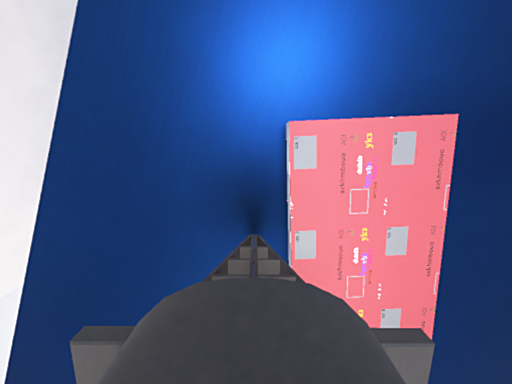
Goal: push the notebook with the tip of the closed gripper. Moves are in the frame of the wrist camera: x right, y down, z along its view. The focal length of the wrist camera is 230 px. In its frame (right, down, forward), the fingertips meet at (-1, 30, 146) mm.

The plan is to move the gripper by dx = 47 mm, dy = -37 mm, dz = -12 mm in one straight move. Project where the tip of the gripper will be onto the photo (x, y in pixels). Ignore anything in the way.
(333, 180)

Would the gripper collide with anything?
Yes
